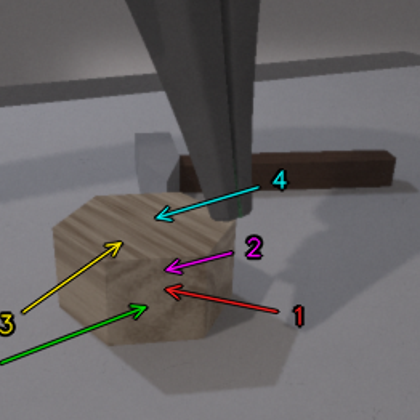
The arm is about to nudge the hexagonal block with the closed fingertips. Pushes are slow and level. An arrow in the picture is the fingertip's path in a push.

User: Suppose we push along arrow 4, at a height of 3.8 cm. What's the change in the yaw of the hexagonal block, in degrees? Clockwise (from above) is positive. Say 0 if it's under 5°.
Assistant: -14
